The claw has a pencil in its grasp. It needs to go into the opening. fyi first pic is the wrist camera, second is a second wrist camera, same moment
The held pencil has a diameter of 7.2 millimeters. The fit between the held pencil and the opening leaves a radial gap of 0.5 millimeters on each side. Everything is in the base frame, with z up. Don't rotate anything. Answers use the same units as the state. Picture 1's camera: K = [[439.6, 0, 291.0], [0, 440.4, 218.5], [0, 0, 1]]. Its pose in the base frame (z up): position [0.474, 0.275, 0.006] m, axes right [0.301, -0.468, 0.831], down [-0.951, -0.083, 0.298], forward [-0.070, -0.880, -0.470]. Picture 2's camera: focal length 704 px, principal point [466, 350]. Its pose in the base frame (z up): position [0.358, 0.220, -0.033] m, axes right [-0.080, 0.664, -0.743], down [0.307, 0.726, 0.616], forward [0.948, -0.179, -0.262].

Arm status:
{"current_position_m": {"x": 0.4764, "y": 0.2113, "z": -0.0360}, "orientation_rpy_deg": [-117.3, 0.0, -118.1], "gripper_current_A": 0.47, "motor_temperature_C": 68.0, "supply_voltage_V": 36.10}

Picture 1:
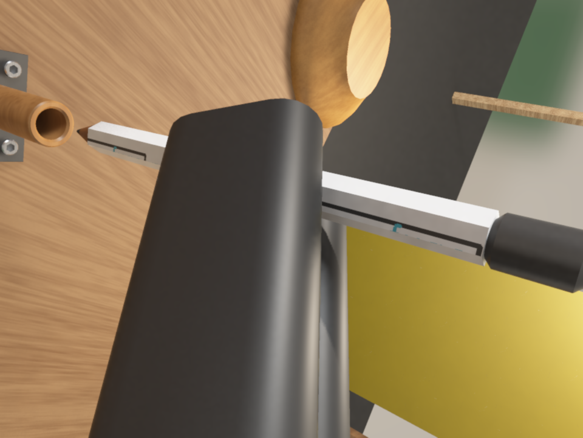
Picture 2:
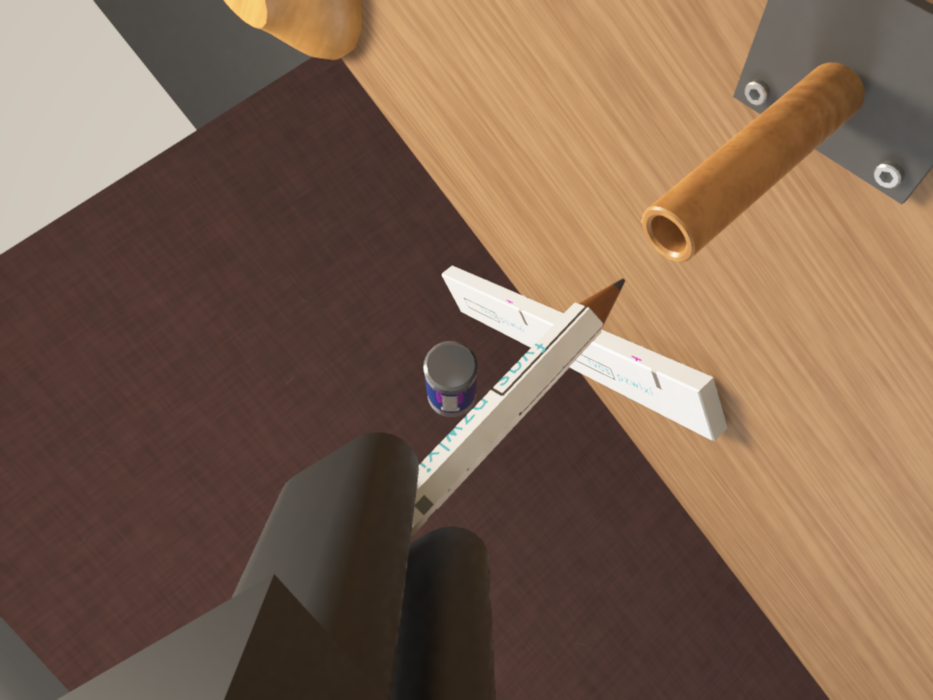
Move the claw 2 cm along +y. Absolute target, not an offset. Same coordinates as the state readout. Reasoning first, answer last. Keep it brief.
Now at {"x": 0.4764, "y": 0.2113, "z": -0.0360}
Move by {"x": 0.0000, "y": 0.0200, "z": 0.0000}
x: 0.4764 + 0.0000 = 0.4764
y: 0.2113 + 0.0200 = 0.2313
z: -0.0360 + 0.0000 = -0.0360
Final answer: {"x": 0.4764, "y": 0.2313, "z": -0.0360}
